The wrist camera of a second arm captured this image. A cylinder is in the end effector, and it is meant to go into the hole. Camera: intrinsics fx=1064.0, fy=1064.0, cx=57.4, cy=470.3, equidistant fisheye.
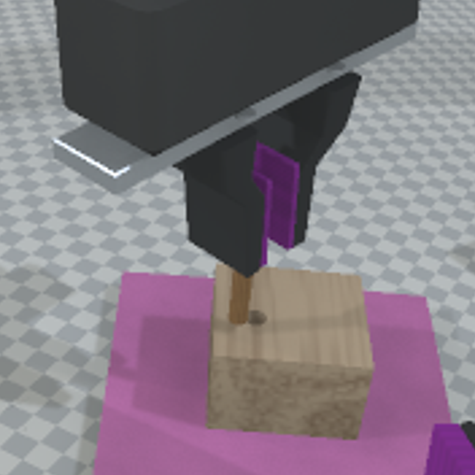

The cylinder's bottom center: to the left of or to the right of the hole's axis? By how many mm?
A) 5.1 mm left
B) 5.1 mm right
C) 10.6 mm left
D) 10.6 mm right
A

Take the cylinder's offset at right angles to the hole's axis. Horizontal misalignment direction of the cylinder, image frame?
left

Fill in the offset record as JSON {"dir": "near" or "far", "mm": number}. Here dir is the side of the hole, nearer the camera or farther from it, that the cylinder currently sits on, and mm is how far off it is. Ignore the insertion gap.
{"dir": "near", "mm": 6.9}

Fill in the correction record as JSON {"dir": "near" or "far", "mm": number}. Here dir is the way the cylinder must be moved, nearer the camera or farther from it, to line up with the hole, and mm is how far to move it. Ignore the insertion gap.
{"dir": "far", "mm": 6.9}
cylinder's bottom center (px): (238, 318)
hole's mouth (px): (255, 317)
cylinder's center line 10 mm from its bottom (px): (241, 291)
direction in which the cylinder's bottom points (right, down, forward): [0.02, 0.69, 0.72]
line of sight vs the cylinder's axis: 52°
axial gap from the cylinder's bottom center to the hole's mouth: 4.1 mm
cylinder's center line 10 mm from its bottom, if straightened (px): (241, 291)
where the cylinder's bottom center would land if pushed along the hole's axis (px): (236, 329)
